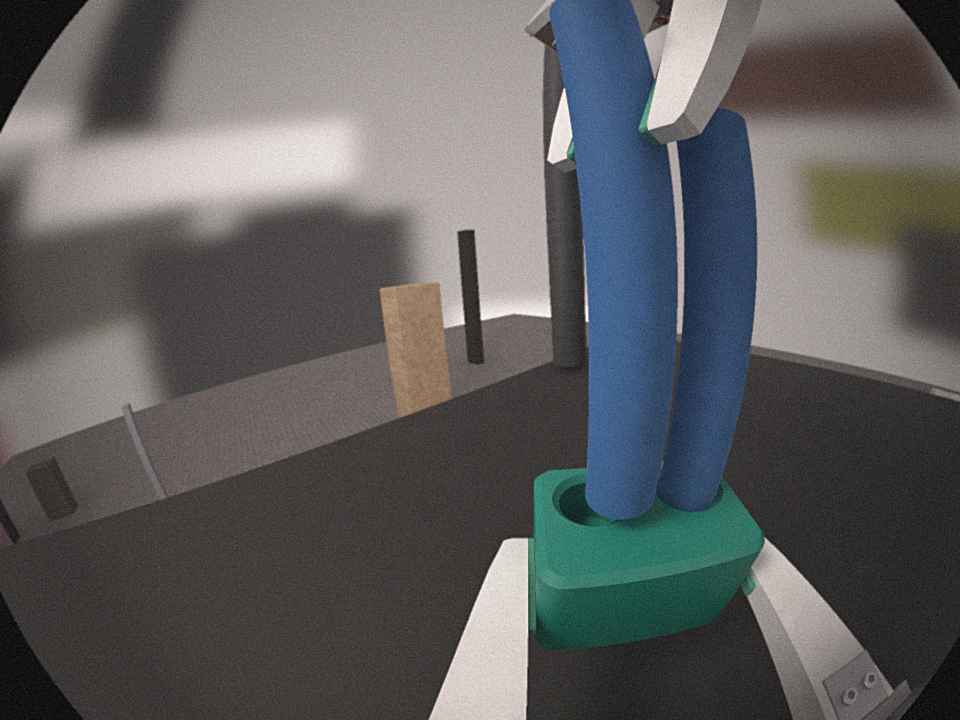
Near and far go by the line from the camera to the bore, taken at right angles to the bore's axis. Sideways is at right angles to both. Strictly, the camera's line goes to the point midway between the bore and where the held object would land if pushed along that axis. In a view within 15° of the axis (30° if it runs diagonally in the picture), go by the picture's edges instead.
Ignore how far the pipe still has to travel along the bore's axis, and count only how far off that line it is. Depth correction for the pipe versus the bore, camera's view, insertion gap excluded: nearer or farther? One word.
farther
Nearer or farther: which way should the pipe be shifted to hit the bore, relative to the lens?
Farther
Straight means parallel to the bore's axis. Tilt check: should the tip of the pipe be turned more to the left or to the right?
left
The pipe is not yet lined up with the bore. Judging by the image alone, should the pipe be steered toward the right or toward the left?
Toward the left
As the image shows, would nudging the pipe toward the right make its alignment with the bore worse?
Yes
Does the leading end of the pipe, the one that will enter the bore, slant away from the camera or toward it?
away
